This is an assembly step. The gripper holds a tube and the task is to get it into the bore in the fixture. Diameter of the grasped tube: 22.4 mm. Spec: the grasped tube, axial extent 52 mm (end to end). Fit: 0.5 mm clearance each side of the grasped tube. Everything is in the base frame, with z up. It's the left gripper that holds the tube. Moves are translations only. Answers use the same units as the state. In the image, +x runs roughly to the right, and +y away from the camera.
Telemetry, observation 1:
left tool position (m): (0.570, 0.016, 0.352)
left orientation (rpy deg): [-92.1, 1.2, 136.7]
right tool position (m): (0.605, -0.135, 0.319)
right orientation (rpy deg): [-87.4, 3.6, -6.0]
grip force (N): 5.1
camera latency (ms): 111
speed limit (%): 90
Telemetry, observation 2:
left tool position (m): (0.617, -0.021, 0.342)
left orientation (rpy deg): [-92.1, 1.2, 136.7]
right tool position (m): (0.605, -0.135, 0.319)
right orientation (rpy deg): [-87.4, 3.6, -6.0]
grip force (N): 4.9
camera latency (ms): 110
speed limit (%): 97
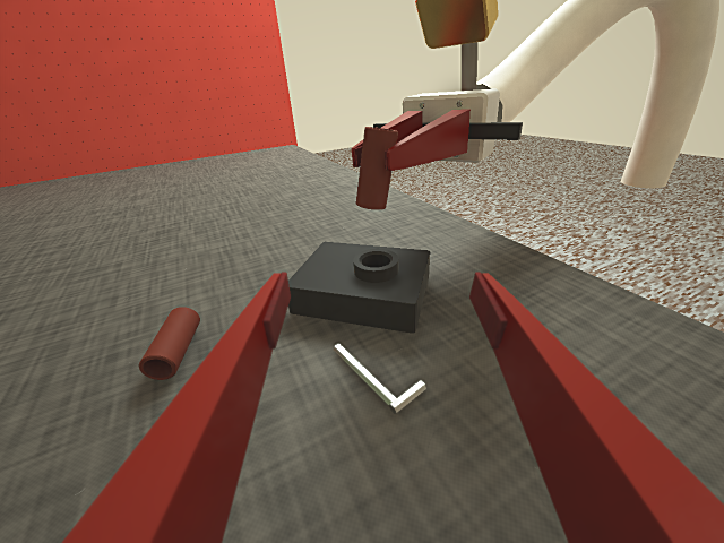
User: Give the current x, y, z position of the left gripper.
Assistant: (0.617, -0.021, 0.342)

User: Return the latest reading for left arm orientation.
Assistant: [-92.1, 1.2, 136.7]

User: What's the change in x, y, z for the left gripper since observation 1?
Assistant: (0.047, -0.037, -0.010)

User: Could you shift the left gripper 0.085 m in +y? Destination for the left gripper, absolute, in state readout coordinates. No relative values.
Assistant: (0.617, 0.064, 0.342)
